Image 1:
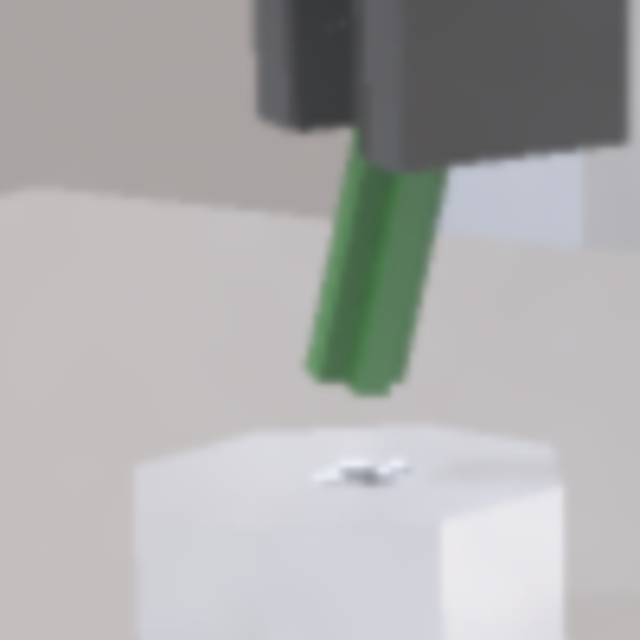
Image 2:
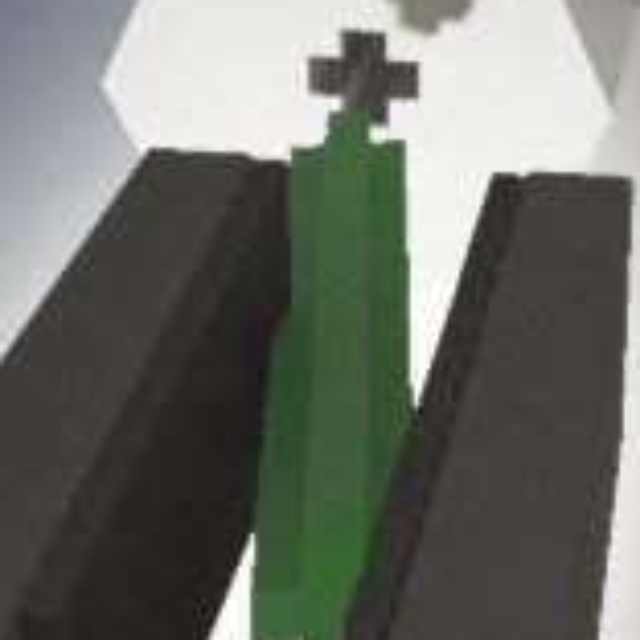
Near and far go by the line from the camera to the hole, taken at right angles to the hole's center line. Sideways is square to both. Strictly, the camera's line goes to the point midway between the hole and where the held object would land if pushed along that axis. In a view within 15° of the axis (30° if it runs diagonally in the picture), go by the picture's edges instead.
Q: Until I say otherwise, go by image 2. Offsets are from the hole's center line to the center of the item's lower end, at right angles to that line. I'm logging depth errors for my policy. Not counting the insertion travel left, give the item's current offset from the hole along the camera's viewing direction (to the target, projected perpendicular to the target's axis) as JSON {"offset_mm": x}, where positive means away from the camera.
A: {"offset_mm": 1.1}

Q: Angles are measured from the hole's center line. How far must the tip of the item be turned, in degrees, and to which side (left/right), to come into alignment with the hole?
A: 10 degrees, right

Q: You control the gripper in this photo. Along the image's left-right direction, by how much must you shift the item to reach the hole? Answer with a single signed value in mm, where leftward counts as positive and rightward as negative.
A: +1.6 mm

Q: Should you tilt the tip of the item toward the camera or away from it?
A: toward

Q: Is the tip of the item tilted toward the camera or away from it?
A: away

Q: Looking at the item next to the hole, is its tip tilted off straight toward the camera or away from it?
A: Its tip is tilted off away from the camera.
